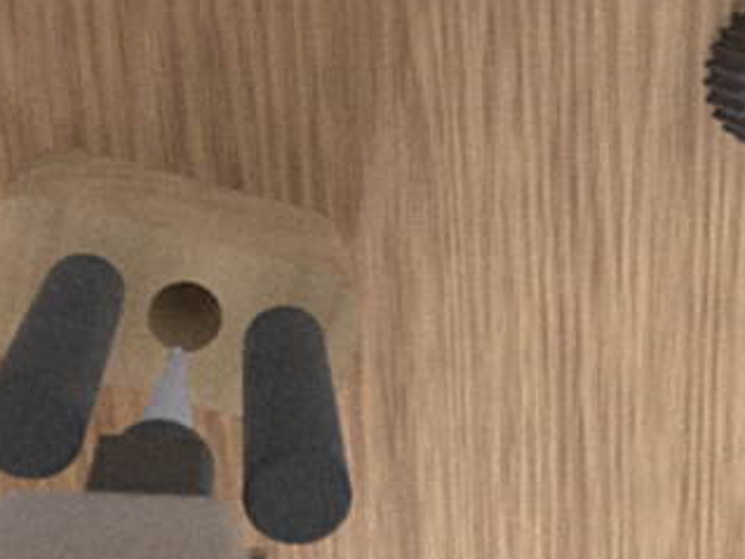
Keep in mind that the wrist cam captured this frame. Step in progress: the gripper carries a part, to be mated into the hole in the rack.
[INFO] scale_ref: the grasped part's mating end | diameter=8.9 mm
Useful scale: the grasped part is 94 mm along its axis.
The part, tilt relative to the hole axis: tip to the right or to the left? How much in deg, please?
0°
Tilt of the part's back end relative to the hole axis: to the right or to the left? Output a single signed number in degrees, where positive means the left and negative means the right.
0
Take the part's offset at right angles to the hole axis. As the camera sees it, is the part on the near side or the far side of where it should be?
the far side
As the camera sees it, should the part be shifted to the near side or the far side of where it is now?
the near side
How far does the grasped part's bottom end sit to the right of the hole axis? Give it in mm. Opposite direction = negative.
-0.4
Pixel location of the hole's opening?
(185, 317)
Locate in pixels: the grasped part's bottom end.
(177, 352)
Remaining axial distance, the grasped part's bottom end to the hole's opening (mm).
13.0 mm
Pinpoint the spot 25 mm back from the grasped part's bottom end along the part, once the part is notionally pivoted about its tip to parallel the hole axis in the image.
(167, 418)
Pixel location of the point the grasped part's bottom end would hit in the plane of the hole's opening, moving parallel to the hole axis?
(181, 324)
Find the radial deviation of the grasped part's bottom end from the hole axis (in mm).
1.3 mm
